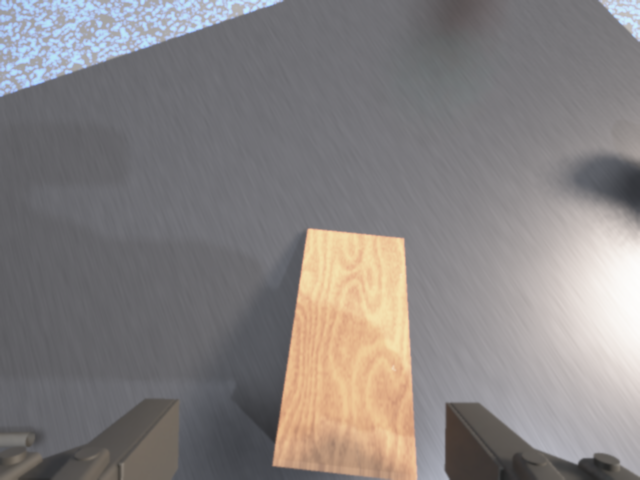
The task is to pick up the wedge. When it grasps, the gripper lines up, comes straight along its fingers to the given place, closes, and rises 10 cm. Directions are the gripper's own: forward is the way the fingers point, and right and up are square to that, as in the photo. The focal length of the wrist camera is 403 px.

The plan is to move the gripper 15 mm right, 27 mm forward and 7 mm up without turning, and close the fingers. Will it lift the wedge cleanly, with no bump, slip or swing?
Yes.

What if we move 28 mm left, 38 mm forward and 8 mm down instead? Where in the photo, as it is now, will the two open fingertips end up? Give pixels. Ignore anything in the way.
(139, 407) and (342, 409)

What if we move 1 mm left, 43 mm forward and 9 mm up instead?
(213, 361) and (408, 363)

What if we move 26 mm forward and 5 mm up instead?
(203, 384) and (422, 387)

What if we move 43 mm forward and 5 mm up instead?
(215, 371) and (411, 373)

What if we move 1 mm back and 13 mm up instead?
(180, 388) and (447, 392)

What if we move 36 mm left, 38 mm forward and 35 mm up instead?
(120, 297) and (323, 300)
